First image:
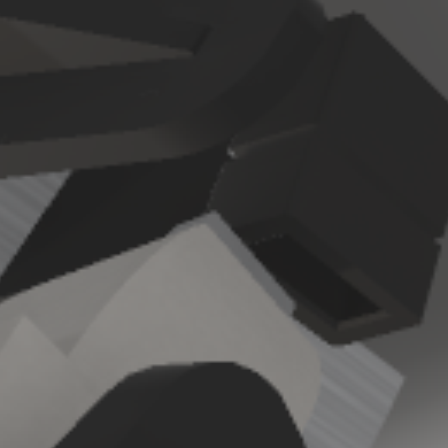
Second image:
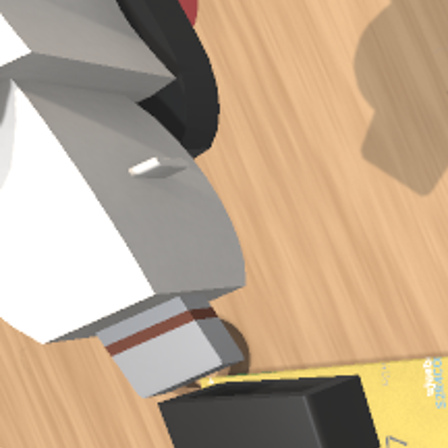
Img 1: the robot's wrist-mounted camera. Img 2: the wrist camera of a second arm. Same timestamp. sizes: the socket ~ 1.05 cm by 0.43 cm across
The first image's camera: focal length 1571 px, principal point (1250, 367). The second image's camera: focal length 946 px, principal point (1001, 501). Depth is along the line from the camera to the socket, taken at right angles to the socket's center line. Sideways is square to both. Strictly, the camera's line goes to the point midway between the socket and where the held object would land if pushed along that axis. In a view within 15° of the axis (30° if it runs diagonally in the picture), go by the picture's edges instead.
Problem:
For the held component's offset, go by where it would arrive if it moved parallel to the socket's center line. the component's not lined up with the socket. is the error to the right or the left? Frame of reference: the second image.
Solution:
to the left
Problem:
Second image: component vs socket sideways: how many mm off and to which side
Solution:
5.0 mm, left
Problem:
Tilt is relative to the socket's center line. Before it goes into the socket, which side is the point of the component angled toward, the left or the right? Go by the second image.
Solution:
It's angled toward the right.
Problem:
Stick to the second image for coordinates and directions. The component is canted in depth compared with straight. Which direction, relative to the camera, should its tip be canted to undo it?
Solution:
Away from the camera
